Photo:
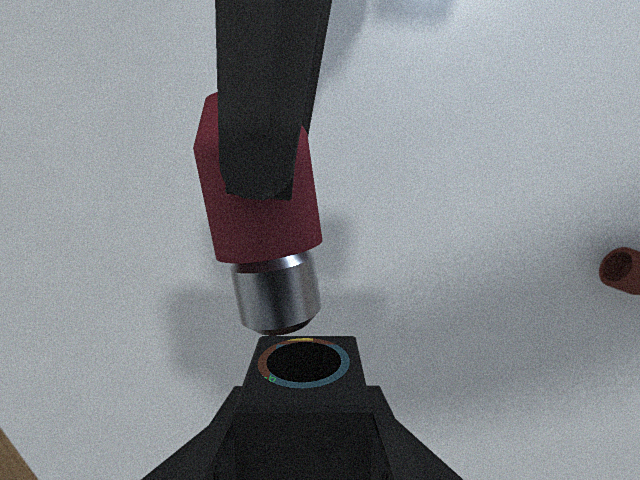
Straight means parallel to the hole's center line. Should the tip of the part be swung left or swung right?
It should be swung left.
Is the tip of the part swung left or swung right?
It's swung right.
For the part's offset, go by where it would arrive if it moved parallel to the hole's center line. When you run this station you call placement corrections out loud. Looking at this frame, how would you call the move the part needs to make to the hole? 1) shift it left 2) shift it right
2
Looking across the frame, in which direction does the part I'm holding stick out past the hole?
To the left.
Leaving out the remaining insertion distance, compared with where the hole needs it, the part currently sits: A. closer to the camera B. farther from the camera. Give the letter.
A
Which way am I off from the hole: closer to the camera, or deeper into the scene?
Closer to the camera.
